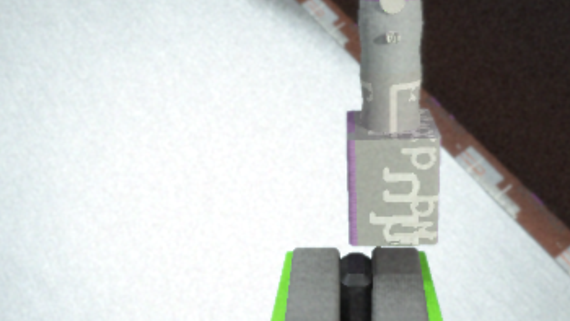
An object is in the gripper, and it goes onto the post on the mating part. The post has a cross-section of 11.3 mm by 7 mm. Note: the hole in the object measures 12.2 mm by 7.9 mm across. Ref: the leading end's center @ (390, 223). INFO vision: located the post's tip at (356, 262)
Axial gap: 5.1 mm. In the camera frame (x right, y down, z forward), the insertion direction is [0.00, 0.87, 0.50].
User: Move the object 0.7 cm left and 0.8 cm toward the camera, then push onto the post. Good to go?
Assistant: No. Tilt the object's back end 9° toward the camera, pivoting on its leading end. Then make that move, and push it straight on.
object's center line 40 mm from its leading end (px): (390, 38)
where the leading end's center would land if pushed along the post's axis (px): (389, 242)
